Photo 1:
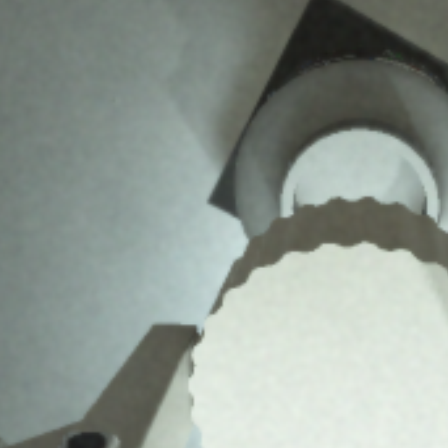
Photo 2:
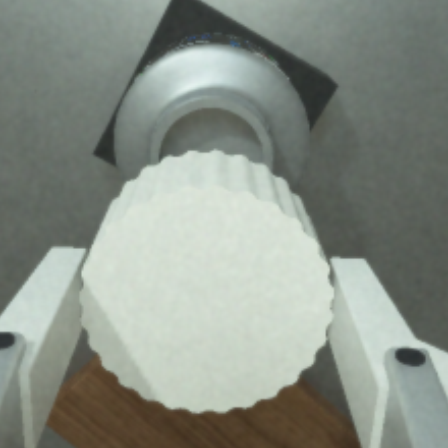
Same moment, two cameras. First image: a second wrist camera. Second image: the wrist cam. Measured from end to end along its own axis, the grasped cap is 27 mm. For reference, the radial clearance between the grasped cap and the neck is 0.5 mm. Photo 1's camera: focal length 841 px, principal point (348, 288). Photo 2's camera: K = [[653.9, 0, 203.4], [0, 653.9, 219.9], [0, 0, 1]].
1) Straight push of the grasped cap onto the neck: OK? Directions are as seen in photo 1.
Yes. It's lined up and straight, so slide it straight on.
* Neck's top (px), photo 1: (359, 208)
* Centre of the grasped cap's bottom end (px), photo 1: (355, 331)
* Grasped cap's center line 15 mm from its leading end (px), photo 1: (353, 366)
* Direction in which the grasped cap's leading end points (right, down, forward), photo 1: [0.03, -0.36, 0.93]
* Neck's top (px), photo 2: (211, 159)
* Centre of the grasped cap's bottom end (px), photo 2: (207, 254)
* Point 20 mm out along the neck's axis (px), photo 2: (210, 175)
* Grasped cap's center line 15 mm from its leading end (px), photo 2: (206, 281)
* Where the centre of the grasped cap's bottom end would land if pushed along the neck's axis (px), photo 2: (211, 159)
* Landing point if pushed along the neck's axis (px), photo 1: (359, 208)
